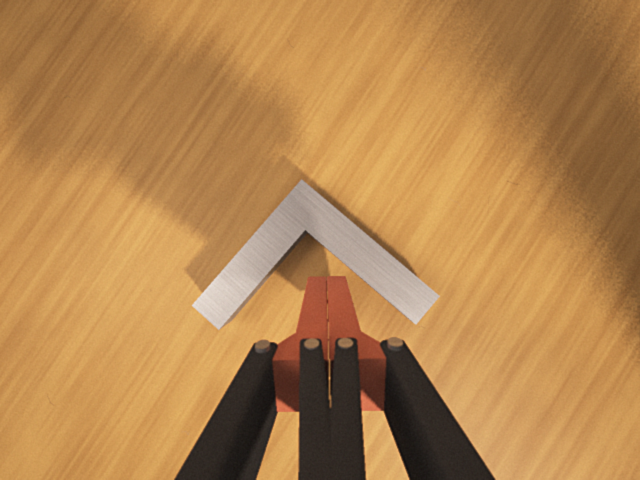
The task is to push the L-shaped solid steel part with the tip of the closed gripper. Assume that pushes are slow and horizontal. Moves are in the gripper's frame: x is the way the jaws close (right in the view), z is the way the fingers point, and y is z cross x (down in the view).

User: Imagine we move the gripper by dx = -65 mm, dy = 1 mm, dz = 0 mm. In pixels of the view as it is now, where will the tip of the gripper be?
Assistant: (200, 298)

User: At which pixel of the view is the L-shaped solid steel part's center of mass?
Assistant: (312, 257)

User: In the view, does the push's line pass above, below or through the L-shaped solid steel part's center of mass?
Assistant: Below it

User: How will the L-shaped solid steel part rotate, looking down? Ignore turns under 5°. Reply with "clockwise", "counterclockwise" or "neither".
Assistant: clockwise
